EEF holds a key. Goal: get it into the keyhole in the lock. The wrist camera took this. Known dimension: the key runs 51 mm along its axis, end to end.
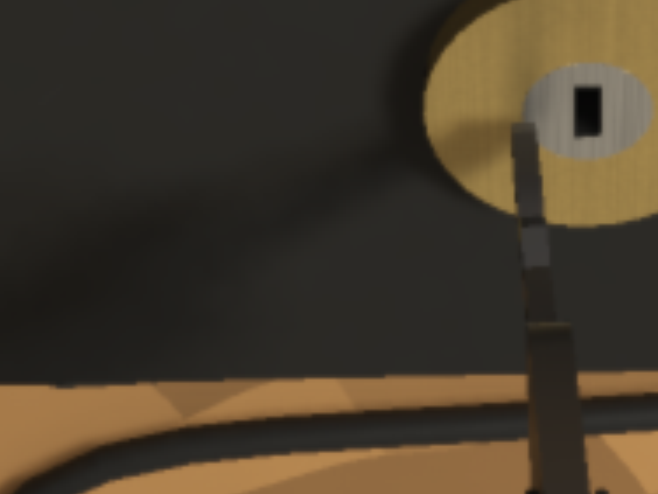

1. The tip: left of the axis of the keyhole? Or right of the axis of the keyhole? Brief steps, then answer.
Tip at (522,129), keyhole at (587,111)
Gap along the axis ≈ 1.2 mm
Pushed straight in, it lands at (522,121)
Its miss has a component of 65.5 px left
Scale that way ≈ 10.71 px/mm
Offset = 65.5 / 10.71 = 6.1 mm
Final answer: left

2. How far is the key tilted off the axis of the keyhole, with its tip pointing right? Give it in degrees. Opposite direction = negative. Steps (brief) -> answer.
Tip at (522,129)
30 mm back along its center line: (548,397)
If it were straight, that would be at (525,388)
The difference has a component of 22.4 px right
At about 12.43 px/mm, that's 22.4 / 12.43 = 1.8 mm
Its rear end leans asin(1.8 / 30) = 3° that way, so its tip points left
Final answer: -3

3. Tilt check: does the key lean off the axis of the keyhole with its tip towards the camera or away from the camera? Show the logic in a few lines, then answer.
Tip at (522,129)
30 mm back along its center line: (548,397)
If it were straight, that would be at (525,388)
The difference has a component of 11.0 px away from the camera
At about 8.0 px/mm, that's 11.0 / 8.0 = 1.4 mm
Its rear end leans asin(1.4 / 30) = 3° that way, so its tip points towards the camera
Final answer: towards
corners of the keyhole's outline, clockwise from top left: (574,86), (601,85), (601,136), (574,137)
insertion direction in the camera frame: [-0.03, -0.61, 0.79]
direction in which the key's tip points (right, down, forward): [-0.09, -0.65, 0.76]
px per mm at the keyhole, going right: 10.7
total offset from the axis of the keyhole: 6.2 mm
